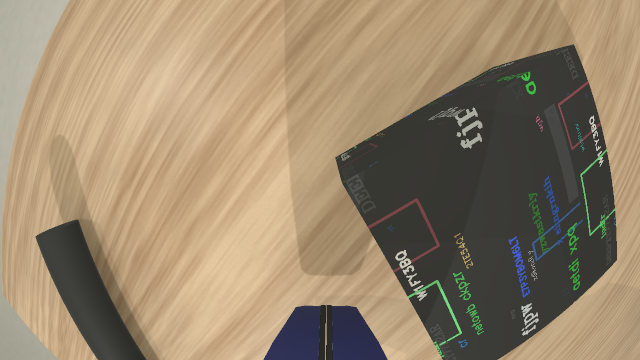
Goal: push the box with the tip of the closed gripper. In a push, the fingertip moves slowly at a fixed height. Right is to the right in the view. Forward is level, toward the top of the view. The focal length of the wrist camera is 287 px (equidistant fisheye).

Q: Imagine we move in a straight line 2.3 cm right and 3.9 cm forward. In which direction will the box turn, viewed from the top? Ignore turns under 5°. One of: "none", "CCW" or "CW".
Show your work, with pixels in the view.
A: The push goes from [326, 311] to [409, 192].
In the view, it goes mostly up.
The center of mass is at [493, 212]. Projected to the push's height, it's at [474, 201].
The push's line passes left of the center of mass.
Pushing up, left of the center of mass, turns it clockwise.
Answer: CW
